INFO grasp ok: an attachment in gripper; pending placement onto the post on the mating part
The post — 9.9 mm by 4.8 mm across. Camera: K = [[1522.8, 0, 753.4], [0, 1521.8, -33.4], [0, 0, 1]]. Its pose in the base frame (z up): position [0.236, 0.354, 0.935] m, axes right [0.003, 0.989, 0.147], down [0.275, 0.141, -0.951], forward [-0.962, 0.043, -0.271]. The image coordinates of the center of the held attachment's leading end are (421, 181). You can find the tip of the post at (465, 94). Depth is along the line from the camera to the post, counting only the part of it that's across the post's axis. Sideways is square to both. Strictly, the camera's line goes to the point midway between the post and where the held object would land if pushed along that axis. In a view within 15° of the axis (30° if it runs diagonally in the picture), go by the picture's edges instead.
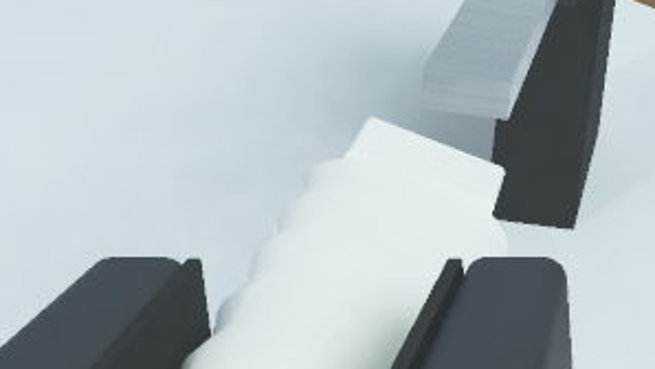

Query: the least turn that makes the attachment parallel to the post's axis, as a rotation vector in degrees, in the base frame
[0, 3, -2]

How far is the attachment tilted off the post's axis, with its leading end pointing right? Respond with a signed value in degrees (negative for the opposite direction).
-1.1

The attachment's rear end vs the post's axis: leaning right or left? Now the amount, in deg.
1.1 degrees right

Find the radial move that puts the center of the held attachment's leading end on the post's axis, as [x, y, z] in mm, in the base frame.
[0.0, 0.0, 0.0]

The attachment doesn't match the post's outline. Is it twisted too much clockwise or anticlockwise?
clockwise

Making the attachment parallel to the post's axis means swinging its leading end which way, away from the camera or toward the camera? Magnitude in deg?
3.4 degrees toward

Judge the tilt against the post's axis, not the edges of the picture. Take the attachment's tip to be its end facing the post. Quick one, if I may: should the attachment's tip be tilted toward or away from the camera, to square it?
Toward

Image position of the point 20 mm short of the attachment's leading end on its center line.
(382, 269)

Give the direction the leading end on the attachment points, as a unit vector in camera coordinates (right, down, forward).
[-0.05, -0.23, 0.97]

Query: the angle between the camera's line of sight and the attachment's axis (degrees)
23.3

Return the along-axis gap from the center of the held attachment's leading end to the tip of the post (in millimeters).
23.7

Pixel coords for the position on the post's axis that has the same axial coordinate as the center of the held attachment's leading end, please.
(421, 181)

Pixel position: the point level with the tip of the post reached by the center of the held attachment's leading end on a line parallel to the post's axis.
(465, 94)
